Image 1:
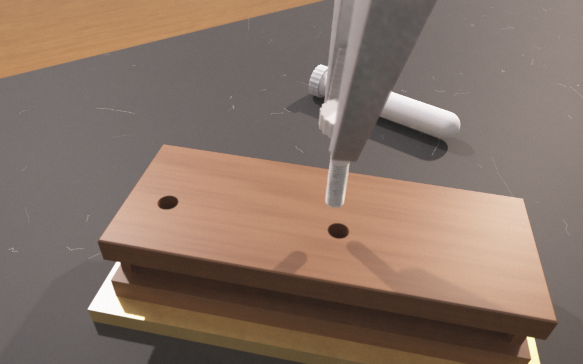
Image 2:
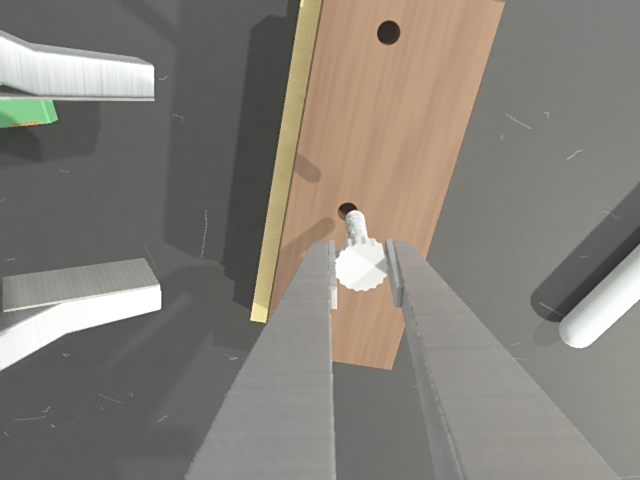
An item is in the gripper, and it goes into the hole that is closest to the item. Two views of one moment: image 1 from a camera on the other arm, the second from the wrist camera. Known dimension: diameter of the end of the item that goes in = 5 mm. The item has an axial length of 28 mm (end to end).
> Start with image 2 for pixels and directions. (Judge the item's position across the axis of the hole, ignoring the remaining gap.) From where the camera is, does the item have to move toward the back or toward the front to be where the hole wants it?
back
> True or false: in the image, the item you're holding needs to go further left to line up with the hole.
True
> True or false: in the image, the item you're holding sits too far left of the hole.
False
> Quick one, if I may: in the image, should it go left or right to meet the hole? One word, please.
left
